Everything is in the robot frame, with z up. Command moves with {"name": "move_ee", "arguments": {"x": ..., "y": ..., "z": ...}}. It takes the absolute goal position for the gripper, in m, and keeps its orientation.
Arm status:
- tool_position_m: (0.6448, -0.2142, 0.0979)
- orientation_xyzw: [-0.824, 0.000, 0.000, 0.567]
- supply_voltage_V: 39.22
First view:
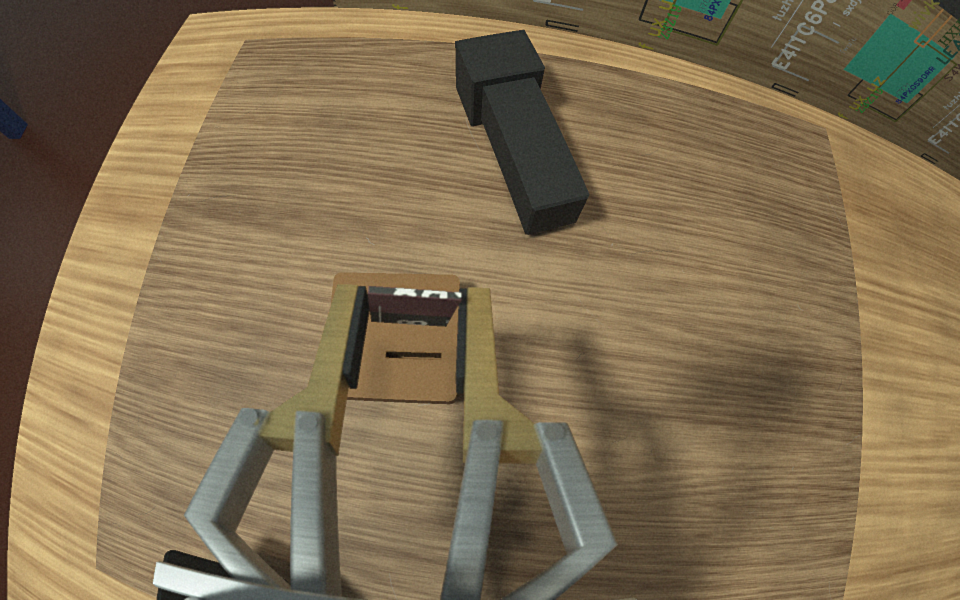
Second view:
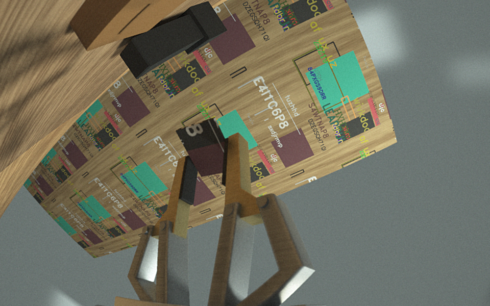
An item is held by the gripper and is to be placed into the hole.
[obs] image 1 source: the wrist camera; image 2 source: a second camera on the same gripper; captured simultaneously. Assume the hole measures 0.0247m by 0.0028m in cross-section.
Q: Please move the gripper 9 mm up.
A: {"name": "move_ee", "arguments": {"x": 0.6448, "y": -0.2142, "z": 0.1069}}
